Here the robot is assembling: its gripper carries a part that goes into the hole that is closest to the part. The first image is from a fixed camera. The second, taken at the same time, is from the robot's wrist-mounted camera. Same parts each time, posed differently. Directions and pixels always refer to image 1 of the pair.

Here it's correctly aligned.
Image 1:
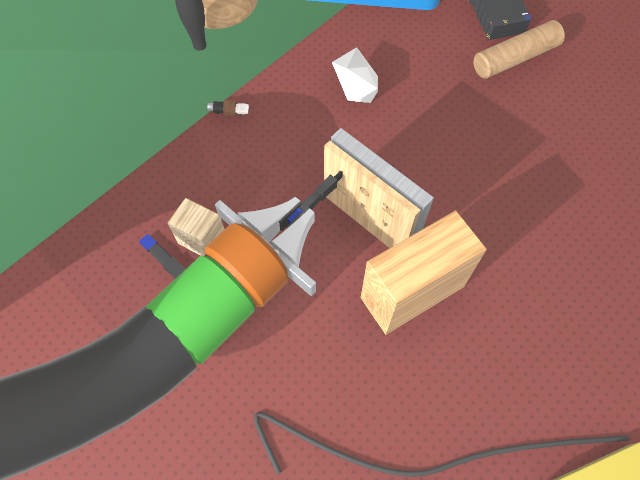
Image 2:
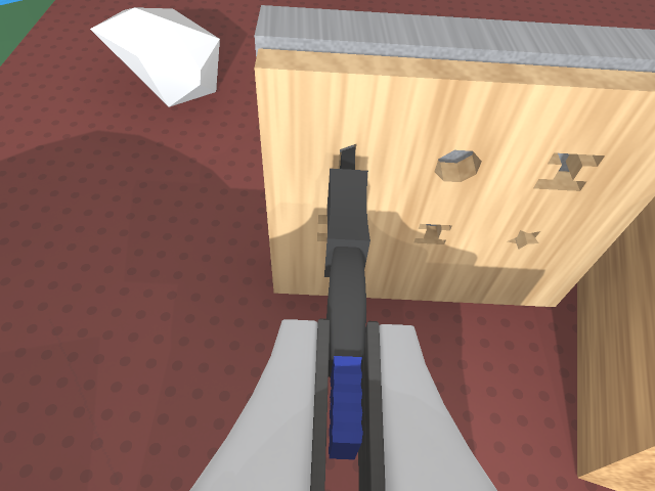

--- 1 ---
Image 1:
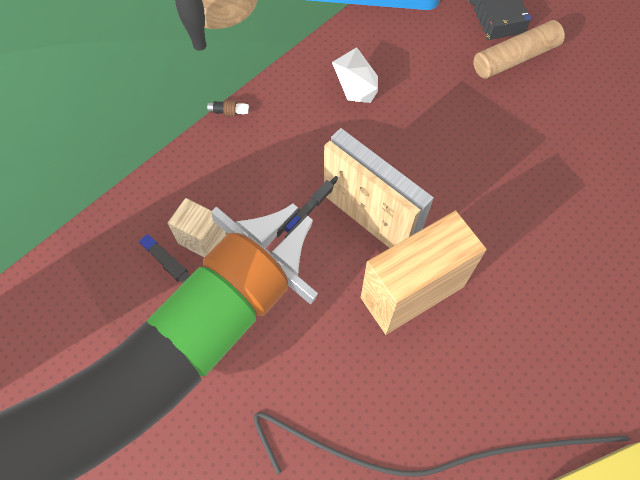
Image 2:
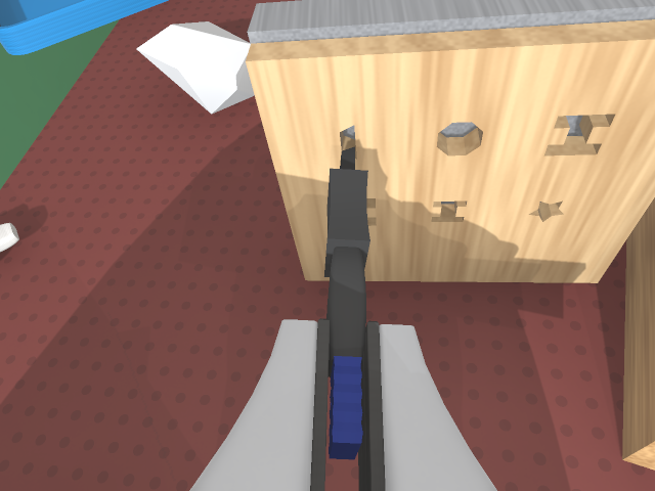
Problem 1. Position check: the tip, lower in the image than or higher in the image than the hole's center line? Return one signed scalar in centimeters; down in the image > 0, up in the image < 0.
0.0
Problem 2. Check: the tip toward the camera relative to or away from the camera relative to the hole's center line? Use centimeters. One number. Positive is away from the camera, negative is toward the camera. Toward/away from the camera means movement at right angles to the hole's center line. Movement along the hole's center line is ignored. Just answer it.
0.0
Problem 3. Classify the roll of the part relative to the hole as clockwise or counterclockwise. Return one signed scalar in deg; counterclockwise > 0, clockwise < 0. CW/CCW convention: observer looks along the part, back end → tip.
-8.9
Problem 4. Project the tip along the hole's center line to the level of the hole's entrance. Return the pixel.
(341, 173)
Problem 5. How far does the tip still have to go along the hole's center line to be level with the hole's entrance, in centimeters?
0.6 cm
